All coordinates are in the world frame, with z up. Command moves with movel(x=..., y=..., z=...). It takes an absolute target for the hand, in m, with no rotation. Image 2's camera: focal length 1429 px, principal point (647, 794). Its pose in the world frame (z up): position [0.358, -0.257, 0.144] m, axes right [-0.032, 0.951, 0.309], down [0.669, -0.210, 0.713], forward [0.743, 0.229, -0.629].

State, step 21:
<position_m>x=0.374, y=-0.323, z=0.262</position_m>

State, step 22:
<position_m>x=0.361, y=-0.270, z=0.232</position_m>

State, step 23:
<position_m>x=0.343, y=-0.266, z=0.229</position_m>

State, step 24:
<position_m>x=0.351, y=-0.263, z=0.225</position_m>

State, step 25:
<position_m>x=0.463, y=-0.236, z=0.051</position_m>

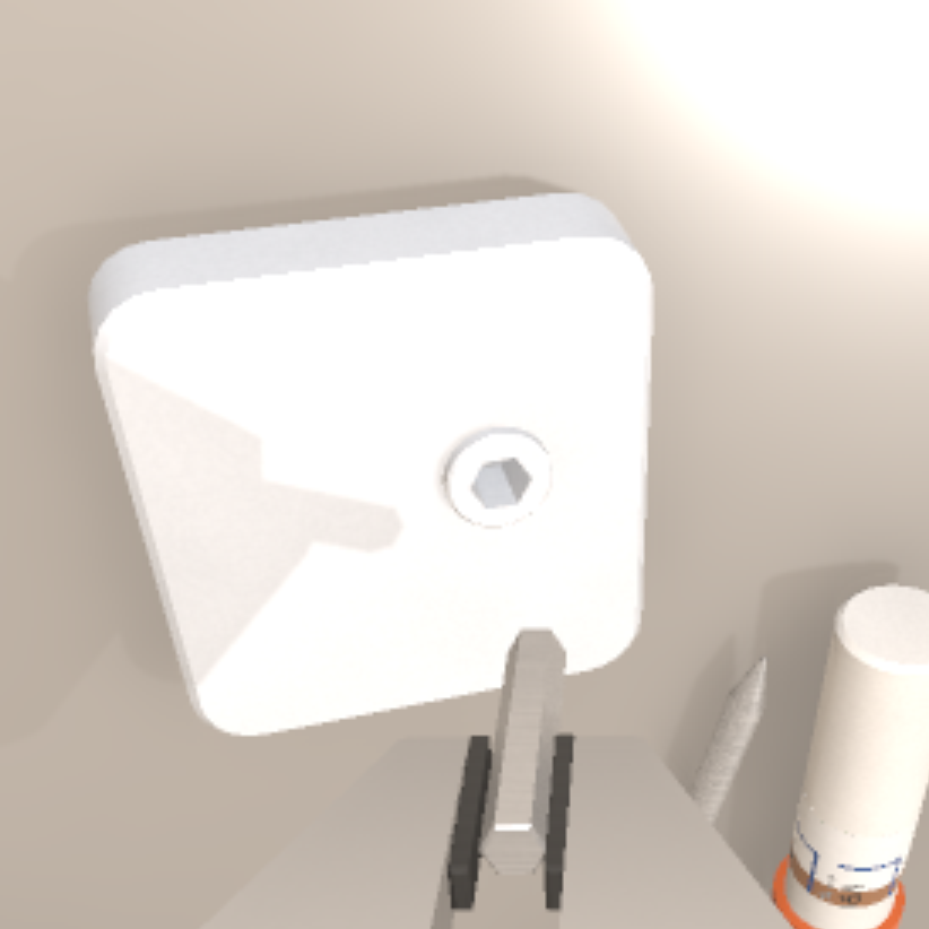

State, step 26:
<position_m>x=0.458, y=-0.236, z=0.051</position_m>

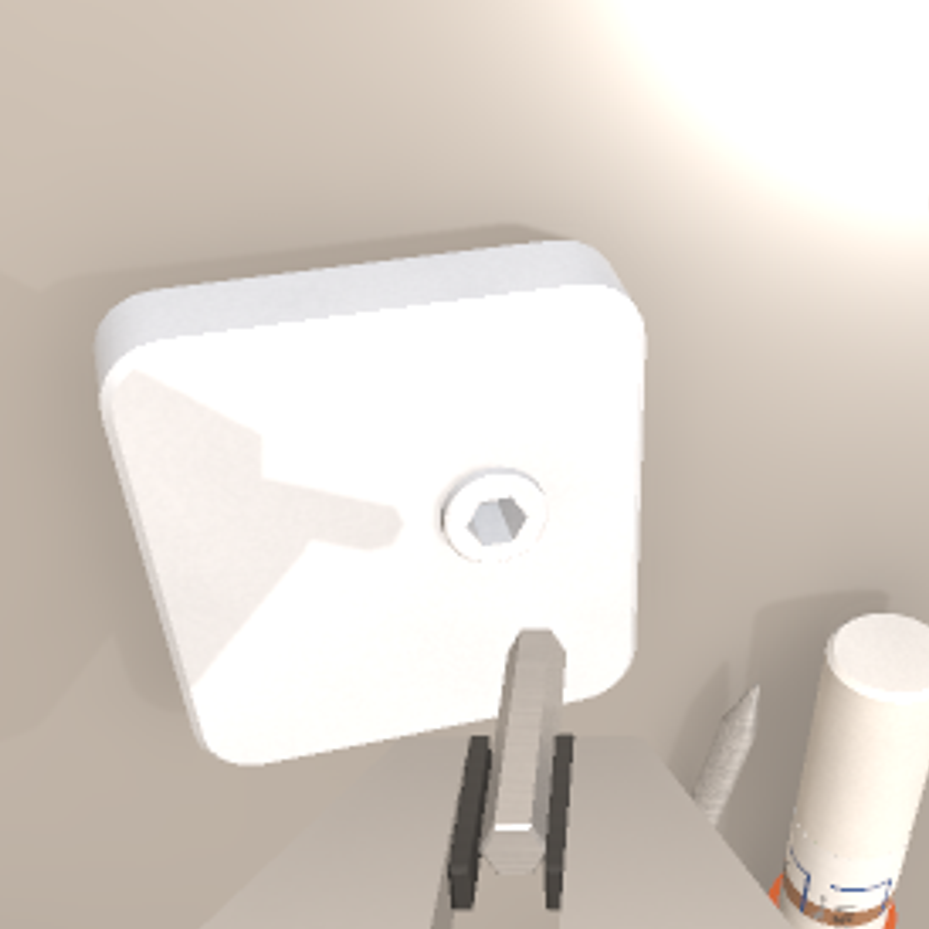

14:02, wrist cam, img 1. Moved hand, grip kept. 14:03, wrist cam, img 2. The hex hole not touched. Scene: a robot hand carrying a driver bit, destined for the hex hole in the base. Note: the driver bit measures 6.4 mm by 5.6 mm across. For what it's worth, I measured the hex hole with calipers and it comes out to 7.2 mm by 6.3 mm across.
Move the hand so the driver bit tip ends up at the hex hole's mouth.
movel(x=0.454, y=-0.236, z=0.033)

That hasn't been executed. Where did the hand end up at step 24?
x=0.351, y=-0.263, z=0.225
